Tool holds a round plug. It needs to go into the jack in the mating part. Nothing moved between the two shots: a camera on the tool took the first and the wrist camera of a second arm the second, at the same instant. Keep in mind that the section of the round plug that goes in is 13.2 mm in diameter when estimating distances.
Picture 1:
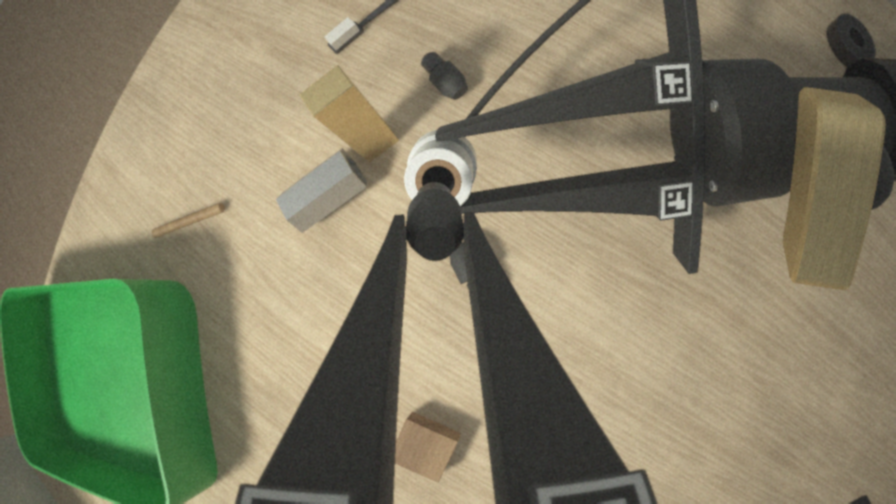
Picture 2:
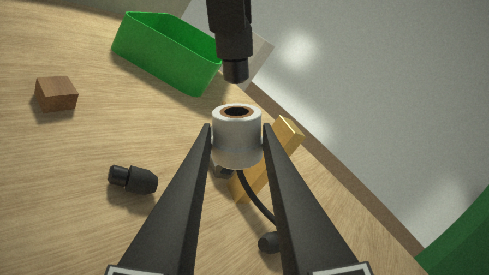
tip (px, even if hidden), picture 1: (433, 197)
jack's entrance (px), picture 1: (438, 181)
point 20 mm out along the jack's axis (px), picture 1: (433, 200)
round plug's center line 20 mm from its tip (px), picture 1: (434, 222)
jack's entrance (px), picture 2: (236, 111)
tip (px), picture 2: (236, 80)
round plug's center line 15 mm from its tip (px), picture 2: (234, 53)
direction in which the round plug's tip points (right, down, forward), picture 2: [0.05, 0.83, 0.55]
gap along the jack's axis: 17.1 mm
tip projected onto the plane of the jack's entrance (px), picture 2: (236, 111)
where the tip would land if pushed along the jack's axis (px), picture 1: (438, 181)
